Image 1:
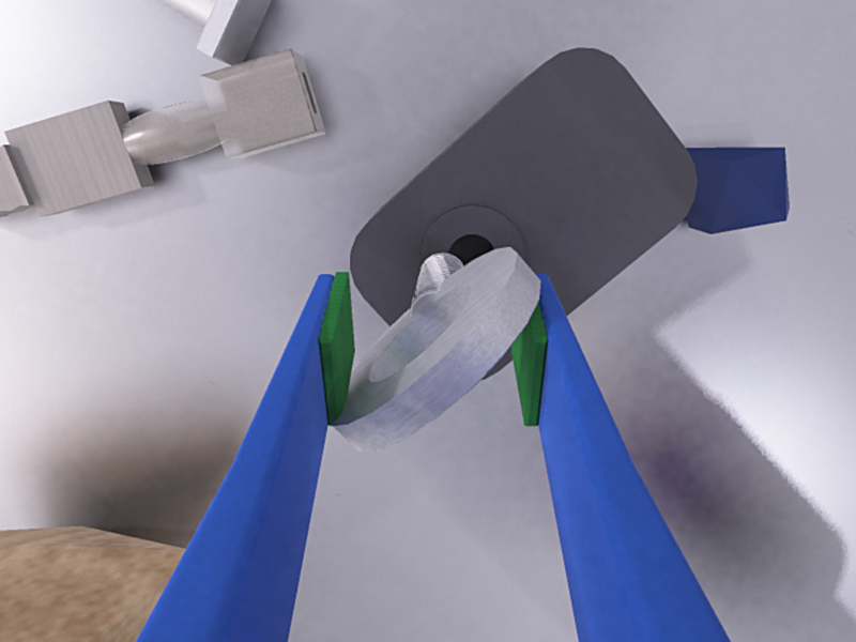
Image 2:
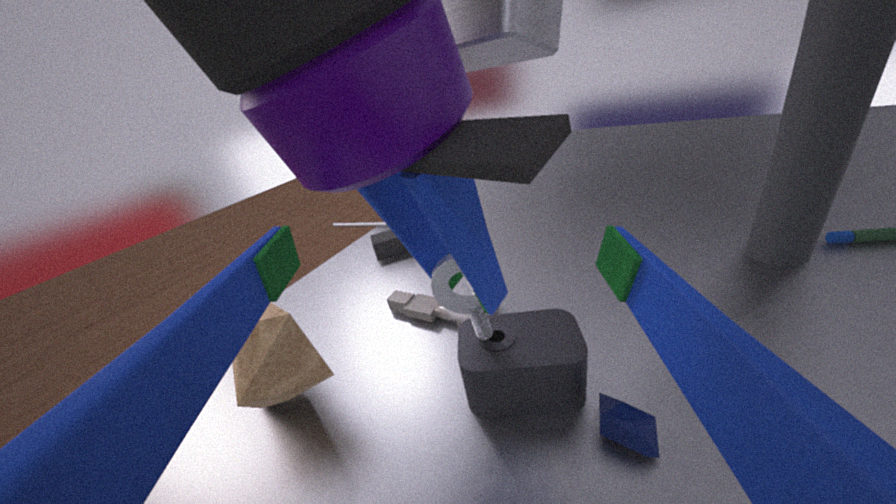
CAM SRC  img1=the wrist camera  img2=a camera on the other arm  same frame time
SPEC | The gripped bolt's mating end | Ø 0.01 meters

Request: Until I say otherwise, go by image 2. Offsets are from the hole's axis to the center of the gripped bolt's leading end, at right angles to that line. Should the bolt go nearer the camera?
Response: Yes

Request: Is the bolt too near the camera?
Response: No

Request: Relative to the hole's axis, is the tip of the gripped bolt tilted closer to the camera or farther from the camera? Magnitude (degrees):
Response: 2° farther

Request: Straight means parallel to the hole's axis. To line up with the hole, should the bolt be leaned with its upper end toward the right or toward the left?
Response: Its upper end should be leaned toward the right.

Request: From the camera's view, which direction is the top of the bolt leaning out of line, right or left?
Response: Left

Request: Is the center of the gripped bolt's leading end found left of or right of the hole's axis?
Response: Left

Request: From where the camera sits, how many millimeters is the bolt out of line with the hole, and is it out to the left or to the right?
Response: 7 mm, to the left

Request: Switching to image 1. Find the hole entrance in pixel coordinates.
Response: [471, 258]

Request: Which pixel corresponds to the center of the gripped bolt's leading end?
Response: [443, 274]

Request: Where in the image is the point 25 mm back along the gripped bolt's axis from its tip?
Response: [436, 313]

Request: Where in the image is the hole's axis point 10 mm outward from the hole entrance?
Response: [474, 266]

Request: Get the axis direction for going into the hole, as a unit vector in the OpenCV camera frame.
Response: [0.00, -0.26, 0.97]

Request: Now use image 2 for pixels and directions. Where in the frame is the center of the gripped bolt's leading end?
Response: [484, 333]

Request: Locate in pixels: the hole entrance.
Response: [496, 336]

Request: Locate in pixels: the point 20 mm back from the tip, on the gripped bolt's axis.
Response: [476, 310]

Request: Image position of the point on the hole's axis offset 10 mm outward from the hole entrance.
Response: [494, 323]

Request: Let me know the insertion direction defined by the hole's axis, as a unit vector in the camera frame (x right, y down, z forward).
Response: [0.18, 0.86, 0.48]

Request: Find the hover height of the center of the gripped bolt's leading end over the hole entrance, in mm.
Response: 1

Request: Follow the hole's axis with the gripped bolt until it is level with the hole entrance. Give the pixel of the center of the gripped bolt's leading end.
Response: [485, 335]

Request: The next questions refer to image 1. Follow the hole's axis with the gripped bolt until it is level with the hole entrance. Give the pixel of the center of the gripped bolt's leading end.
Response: [443, 273]
